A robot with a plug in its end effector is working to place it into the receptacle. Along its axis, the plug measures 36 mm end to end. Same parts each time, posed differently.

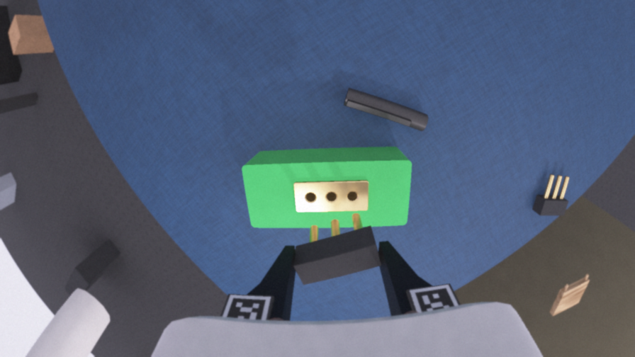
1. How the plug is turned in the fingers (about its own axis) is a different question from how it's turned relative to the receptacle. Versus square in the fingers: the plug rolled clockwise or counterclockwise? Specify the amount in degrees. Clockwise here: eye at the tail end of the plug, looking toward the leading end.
Counterclockwise, 16°

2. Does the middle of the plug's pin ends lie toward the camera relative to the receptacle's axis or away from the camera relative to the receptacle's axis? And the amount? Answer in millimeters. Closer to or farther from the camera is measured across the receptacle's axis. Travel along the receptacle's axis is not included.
Away, 10.4 mm

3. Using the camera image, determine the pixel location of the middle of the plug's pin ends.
(334, 222)

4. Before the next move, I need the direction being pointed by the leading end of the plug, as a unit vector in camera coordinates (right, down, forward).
[0.02, -0.38, 0.92]

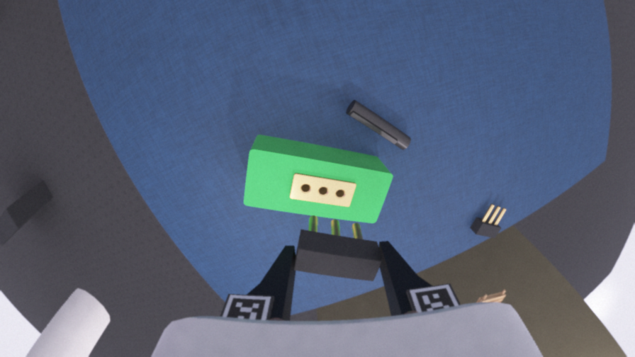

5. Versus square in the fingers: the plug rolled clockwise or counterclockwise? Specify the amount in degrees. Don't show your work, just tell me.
Clockwise, 14°

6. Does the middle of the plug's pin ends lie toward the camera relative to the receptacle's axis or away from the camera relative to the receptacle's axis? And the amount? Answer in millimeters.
Away, 0.9 mm

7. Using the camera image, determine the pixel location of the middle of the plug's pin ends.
(335, 222)

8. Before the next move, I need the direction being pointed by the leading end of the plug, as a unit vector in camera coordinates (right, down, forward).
[0.02, -0.38, 0.92]

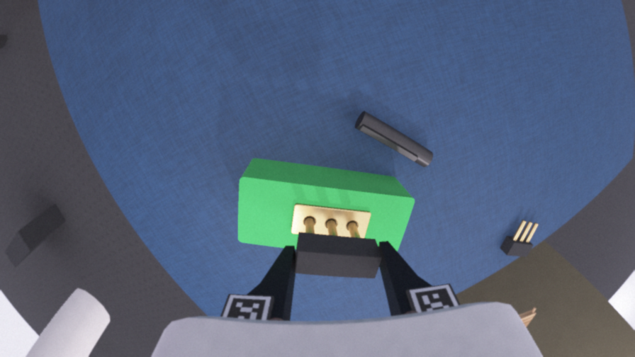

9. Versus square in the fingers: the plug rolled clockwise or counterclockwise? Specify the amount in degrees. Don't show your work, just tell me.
Clockwise, 12°

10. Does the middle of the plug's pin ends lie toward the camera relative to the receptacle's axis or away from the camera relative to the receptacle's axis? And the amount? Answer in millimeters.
0.0 mm

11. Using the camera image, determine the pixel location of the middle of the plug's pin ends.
(331, 224)

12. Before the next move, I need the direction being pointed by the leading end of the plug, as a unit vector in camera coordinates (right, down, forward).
[-0.05, -0.36, 0.93]

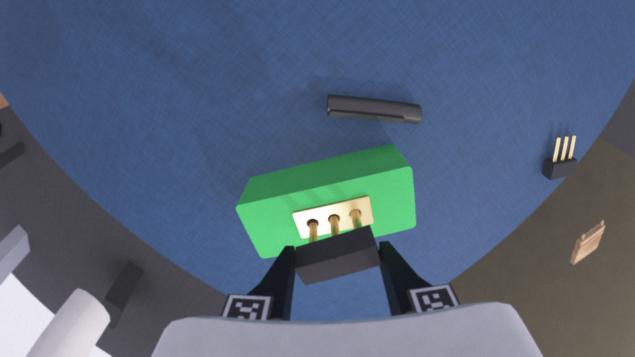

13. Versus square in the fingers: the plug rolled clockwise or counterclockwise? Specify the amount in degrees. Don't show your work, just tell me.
Counterclockwise, 18°

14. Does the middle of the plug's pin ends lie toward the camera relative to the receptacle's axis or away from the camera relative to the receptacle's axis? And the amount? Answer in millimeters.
Away, 0.1 mm

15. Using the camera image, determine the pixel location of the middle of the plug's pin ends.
(333, 219)

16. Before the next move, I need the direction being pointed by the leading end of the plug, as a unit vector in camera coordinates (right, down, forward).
[0.00, -0.46, 0.89]

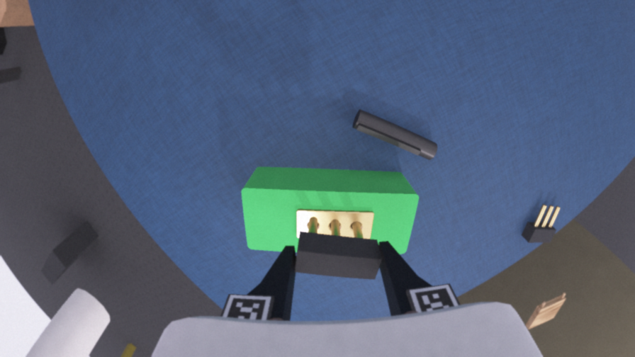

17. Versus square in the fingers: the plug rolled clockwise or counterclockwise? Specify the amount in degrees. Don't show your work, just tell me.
Clockwise, 11°

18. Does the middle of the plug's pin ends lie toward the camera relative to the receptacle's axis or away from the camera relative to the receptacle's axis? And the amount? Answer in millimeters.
Toward, 2.5 mm

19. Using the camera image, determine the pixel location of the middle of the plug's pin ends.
(335, 222)

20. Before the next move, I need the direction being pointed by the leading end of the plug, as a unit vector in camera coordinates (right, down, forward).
[0.02, -0.38, 0.92]

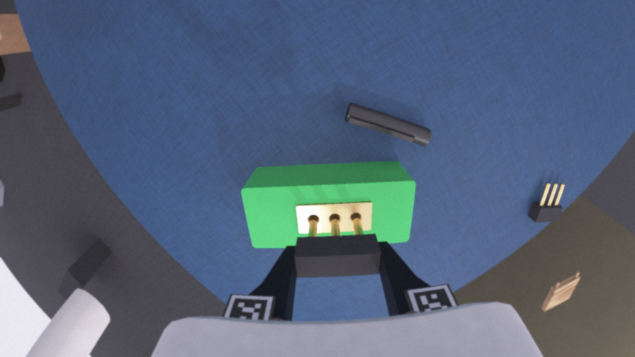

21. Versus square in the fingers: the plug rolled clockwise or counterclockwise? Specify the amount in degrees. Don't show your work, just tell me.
0°

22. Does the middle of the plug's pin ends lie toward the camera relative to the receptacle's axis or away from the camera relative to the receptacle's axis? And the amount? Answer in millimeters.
0.0 mm

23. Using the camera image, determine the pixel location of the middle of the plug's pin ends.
(335, 222)

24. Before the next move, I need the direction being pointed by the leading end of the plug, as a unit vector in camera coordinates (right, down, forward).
[0.02, -0.38, 0.92]

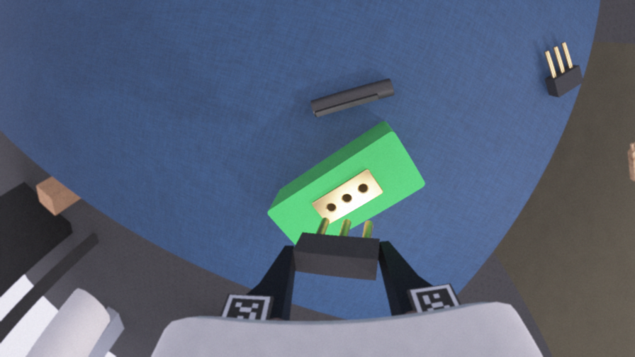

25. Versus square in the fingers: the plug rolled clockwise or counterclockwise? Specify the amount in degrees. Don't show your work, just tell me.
0°

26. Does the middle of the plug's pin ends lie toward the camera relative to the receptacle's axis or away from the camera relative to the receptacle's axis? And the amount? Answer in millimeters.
Away, 2.8 mm

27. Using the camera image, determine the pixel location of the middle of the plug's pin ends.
(347, 222)

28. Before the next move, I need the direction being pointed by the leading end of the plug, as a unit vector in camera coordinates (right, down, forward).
[0.25, -0.39, 0.89]

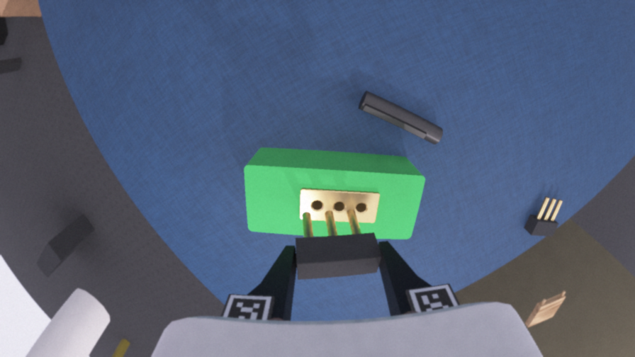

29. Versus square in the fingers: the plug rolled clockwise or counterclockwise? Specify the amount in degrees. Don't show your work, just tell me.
Clockwise, 5°

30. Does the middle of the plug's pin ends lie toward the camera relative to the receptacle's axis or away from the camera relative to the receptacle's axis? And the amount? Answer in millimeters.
Away, 2.2 mm

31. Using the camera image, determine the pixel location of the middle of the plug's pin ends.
(328, 213)

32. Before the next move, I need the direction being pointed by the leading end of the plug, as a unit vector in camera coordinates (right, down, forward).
[-0.10, -0.59, 0.80]
